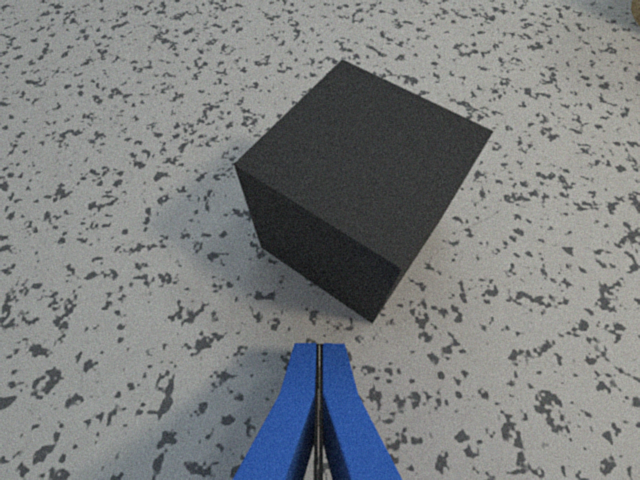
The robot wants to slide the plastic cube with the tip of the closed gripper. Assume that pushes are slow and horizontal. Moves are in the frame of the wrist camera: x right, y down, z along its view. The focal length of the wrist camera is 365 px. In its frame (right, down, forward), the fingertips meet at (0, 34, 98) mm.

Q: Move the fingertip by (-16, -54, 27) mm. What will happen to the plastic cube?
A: It slides, and turns clockwise by about 35° (seen from above).

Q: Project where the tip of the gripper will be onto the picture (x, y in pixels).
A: (274, 182)

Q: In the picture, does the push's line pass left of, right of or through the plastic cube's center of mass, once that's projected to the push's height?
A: Left of it
